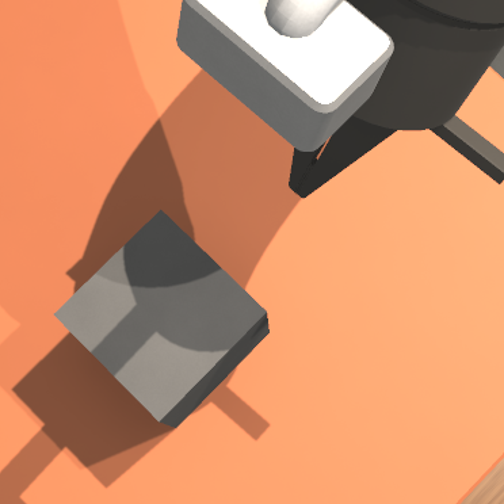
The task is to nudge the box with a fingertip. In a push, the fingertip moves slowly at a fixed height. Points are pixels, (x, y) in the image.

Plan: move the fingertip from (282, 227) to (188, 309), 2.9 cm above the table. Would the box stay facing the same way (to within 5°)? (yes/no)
yes
